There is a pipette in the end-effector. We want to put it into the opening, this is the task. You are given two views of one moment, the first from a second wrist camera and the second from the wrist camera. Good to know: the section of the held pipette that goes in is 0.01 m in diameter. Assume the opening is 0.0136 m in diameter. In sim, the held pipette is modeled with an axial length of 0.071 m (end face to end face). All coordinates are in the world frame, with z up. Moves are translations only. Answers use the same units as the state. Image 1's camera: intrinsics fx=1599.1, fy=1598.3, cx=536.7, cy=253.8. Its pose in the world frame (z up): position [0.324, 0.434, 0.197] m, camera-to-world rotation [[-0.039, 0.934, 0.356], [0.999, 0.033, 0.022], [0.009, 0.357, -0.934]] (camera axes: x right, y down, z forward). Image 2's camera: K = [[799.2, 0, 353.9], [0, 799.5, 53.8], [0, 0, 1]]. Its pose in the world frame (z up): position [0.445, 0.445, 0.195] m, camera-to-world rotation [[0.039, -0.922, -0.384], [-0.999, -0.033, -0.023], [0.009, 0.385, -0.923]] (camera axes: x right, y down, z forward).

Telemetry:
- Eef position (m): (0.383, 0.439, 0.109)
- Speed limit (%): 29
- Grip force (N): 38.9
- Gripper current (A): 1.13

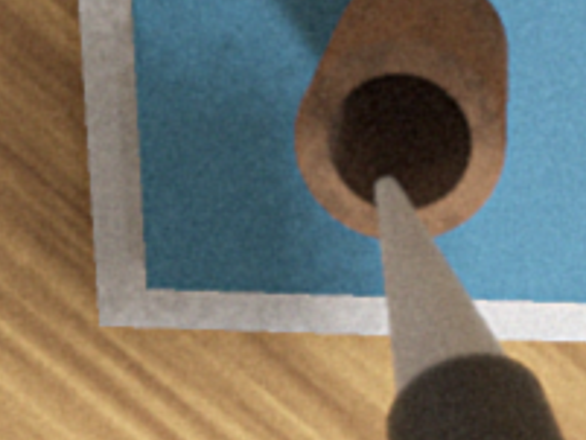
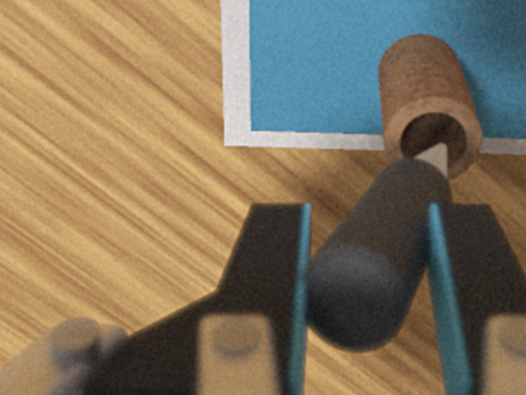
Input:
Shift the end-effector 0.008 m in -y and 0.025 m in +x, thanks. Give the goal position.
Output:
(0.408, 0.431, 0.109)
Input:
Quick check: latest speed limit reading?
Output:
29%
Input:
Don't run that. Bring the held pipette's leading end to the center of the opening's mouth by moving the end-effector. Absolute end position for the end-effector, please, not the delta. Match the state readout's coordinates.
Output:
(0.381, 0.440, 0.103)
